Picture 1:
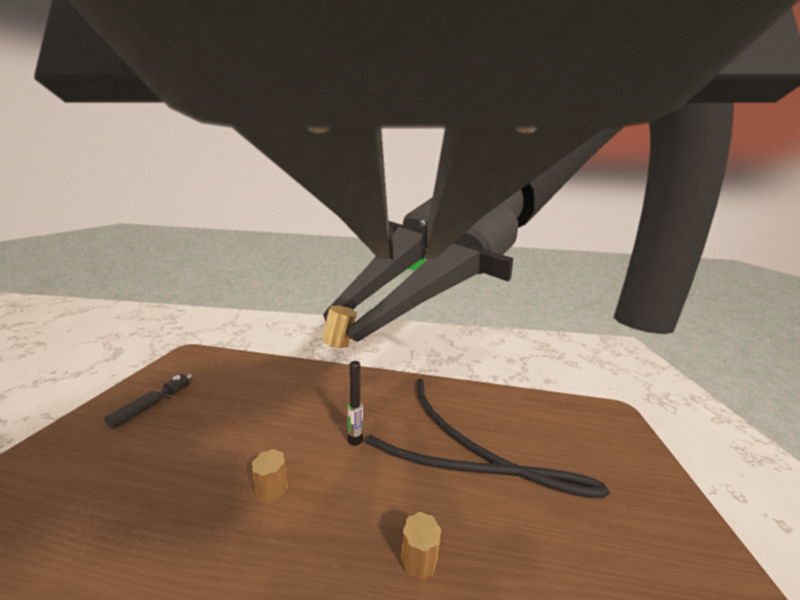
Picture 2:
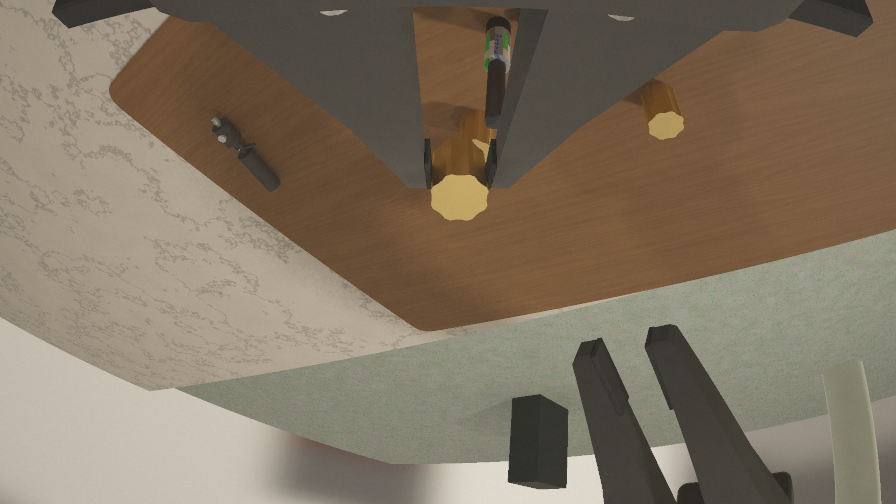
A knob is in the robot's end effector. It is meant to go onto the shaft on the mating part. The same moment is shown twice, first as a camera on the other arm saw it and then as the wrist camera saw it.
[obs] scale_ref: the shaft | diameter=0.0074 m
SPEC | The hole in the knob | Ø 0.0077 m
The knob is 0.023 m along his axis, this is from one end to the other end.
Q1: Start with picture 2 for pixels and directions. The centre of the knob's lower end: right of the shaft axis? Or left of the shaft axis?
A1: Left
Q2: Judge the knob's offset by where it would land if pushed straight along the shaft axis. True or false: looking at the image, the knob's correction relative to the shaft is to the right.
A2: True
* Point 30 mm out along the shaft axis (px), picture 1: (354, 323)
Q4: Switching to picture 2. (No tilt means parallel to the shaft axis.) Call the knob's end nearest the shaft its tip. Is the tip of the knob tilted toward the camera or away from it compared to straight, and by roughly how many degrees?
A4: Away from the camera, 15°
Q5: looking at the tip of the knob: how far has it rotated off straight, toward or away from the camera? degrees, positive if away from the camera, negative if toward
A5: +15°
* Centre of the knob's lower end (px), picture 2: (458, 159)
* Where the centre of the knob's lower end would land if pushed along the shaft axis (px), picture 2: (461, 133)
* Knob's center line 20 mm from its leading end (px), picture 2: (459, 192)
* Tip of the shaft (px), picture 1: (355, 362)
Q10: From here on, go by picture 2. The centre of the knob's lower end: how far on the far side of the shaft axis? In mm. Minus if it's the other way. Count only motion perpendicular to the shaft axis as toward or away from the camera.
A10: 7
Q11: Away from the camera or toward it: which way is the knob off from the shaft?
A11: away
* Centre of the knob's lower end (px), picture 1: (335, 342)
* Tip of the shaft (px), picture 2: (494, 122)
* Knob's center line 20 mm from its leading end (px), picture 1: (342, 315)
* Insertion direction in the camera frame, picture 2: [0.09, -0.84, 0.54]
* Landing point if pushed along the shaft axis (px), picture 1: (336, 359)
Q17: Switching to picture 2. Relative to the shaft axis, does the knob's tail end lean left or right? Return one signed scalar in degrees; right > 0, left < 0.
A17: 5
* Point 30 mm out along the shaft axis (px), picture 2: (491, 184)
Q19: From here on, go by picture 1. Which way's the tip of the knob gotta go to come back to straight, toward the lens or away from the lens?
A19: Away
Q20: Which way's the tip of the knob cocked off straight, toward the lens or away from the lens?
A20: Toward
